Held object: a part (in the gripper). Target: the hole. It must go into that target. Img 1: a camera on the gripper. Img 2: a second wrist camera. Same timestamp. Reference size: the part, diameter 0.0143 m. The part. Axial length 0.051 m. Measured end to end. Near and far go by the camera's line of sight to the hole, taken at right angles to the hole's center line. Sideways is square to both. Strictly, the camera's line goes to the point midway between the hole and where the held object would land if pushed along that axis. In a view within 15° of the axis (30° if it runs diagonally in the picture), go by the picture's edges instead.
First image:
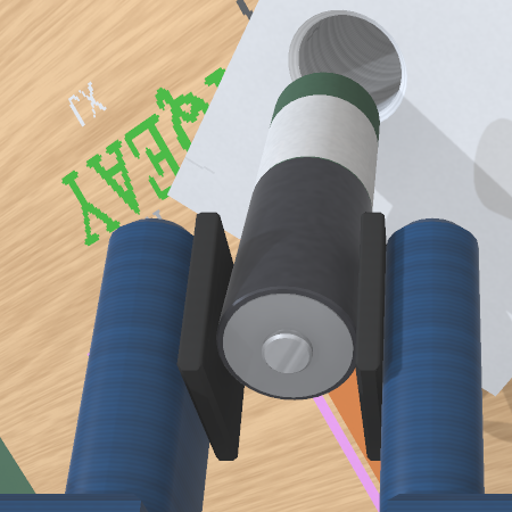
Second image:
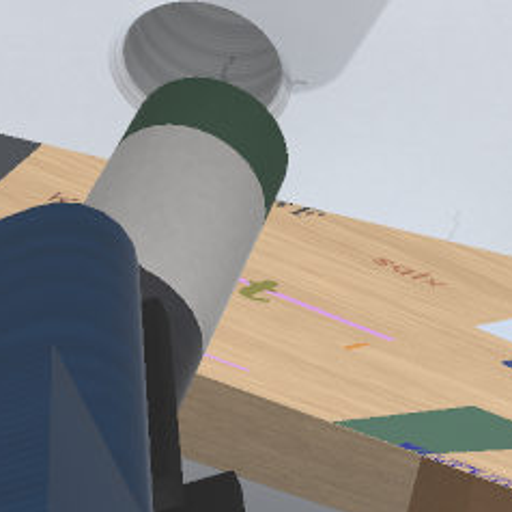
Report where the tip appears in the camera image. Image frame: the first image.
(327, 120)
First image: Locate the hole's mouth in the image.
(347, 70)
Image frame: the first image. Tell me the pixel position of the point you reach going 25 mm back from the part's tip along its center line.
(310, 216)
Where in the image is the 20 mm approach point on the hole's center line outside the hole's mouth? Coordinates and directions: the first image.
(298, 133)
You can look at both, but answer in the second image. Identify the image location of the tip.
(210, 147)
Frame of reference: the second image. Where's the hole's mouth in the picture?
(198, 74)
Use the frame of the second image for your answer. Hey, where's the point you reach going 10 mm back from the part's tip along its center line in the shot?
(173, 218)
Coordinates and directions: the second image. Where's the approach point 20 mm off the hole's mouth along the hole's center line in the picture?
(144, 251)
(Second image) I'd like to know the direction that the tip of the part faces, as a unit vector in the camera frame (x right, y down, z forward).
[0.38, -0.75, 0.54]
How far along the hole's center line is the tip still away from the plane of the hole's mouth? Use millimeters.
8.9 mm
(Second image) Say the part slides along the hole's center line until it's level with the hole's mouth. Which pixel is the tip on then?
(233, 70)
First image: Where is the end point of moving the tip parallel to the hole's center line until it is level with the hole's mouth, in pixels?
(347, 93)
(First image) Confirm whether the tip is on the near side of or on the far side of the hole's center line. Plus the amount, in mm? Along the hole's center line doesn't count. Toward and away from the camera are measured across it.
2.9 mm to the far side
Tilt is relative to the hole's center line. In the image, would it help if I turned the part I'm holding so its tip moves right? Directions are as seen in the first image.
Yes
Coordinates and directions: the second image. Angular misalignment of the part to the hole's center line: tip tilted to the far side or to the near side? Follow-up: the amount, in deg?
12° to the far side
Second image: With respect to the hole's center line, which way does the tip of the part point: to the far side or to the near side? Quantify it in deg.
12° to the far side
